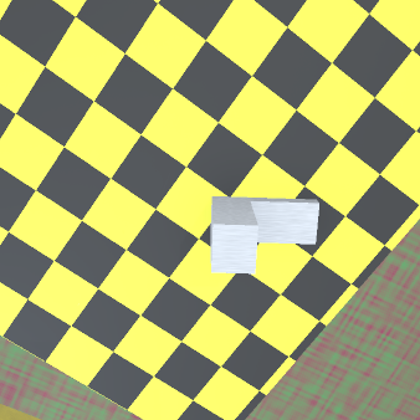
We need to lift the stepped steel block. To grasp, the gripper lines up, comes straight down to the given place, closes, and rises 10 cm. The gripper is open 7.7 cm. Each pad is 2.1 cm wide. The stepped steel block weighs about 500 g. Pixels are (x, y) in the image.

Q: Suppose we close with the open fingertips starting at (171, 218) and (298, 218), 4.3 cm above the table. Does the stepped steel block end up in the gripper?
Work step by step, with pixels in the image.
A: Way in: clear.
The fingers overlap it by 2.3 cm from their tips.
Width at the pads: 2.5 cm
Once gripped, the pads press on it head-on.
Weight: about 500 g
Center of mass: (243, 229), 1.3 cm horizontally from the middle of where it's gripped
The pads can hold that.
Answer: Yes
